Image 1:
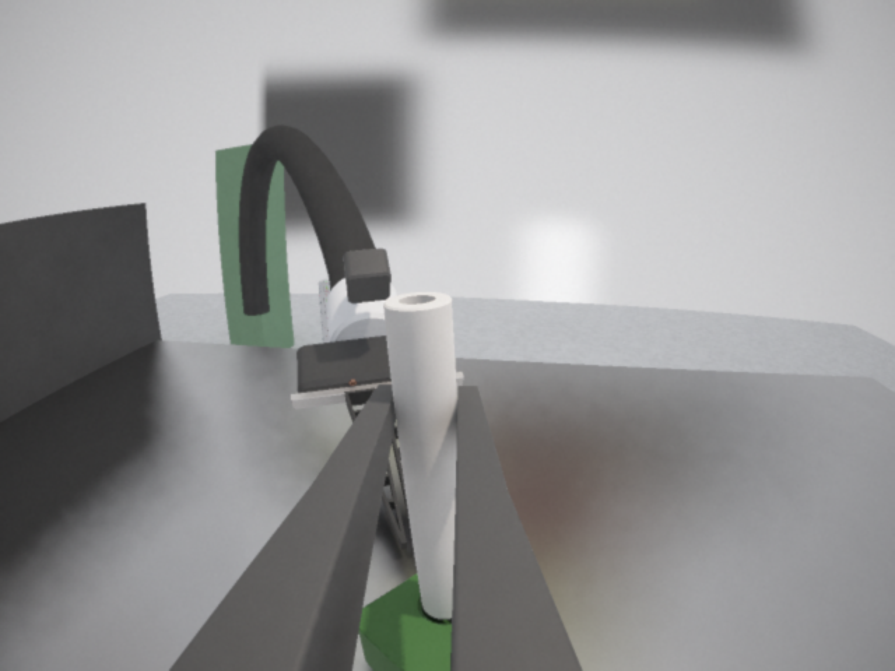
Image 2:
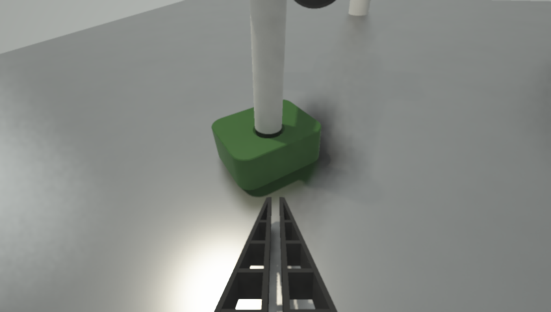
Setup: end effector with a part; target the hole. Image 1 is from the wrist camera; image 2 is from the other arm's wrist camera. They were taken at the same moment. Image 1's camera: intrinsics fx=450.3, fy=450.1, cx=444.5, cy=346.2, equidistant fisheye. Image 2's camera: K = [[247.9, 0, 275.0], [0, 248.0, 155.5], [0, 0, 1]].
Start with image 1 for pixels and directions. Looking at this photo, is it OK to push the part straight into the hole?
No. Tilt the part's tail end 4° right, pivoting on its bottom. Then push it straight in.
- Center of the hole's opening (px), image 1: [444, 604]
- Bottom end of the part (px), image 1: [444, 601]
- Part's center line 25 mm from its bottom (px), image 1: [441, 564]
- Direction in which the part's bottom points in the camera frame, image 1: [0.06, 0.94, 0.34]
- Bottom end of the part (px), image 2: [268, 126]
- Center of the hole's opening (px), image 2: [268, 128]
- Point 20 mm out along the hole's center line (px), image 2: [266, 104]
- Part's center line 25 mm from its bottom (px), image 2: [268, 94]
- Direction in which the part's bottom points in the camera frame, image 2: [-0.02, 0.76, 0.65]
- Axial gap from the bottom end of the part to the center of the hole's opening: 2.3 mm
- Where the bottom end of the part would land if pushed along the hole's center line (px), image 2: [268, 128]
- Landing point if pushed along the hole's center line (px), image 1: [444, 604]
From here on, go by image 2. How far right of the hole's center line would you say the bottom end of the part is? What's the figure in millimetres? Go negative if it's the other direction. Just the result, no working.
-0.2
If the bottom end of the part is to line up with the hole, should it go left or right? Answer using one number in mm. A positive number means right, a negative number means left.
+0.2
